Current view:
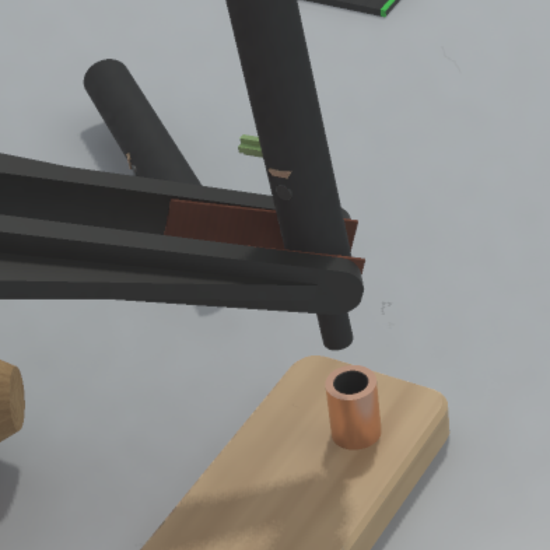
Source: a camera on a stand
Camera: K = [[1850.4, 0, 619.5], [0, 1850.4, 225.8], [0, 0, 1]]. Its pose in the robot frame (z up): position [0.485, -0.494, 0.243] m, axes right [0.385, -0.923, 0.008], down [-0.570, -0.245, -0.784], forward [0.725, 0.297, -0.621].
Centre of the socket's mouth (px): (350,382)
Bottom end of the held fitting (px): (338,341)
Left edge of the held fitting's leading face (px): (323,344)
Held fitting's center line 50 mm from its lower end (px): (284,101)
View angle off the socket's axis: 47°
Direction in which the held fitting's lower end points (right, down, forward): [0.09, 0.81, 0.58]
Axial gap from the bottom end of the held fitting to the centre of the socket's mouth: 10 mm
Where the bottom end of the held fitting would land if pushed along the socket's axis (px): (343,383)
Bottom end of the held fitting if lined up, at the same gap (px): (346,340)
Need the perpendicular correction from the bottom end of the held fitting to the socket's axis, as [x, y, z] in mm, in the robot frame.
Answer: [0.8, -1.1, 0.0]
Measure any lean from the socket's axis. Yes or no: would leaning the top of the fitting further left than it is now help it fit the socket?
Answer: no
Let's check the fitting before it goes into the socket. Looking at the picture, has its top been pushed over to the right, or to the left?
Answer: Left
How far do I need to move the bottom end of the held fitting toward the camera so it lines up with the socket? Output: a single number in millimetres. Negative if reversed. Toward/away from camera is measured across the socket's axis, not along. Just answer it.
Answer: 0
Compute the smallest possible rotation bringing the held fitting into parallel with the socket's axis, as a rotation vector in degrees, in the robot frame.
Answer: [6, 0, 0]
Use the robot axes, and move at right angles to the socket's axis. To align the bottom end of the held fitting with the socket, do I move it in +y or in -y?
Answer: -y
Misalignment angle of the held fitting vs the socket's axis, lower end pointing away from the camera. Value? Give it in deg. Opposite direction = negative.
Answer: -4
